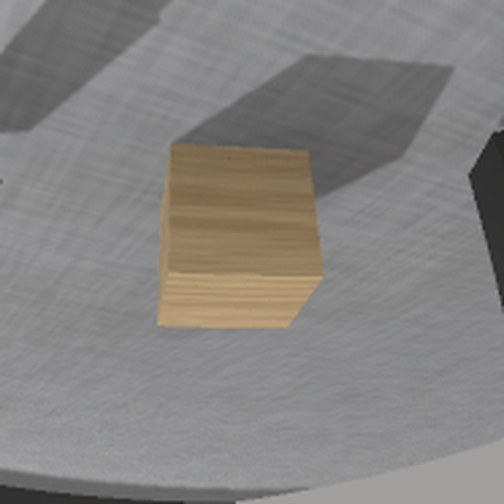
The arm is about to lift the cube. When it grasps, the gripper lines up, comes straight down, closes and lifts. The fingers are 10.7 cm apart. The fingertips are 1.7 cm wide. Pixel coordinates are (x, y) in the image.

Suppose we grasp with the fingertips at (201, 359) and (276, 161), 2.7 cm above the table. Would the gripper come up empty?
No
